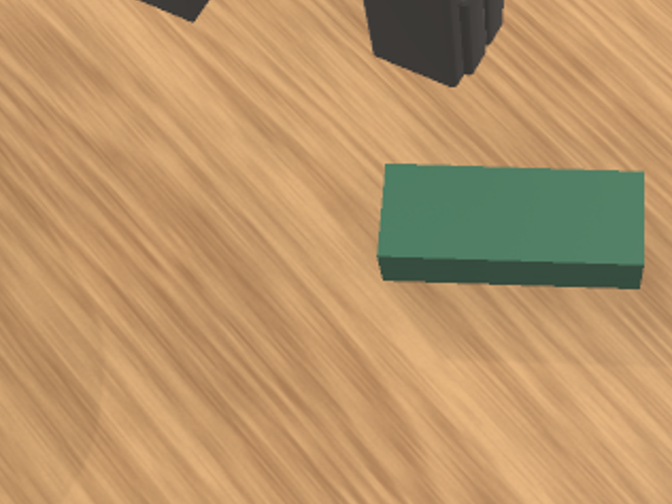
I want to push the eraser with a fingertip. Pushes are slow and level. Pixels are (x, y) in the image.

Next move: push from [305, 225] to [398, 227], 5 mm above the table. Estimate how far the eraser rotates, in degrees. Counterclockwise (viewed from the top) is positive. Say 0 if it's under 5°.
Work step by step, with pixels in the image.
In the image, it goes mostly right.
The center of mass is at [512, 226].
The push's line passes through the center of mass.
Pushing right, through the center of mass, slides it with almost no turn.
Answer: 0
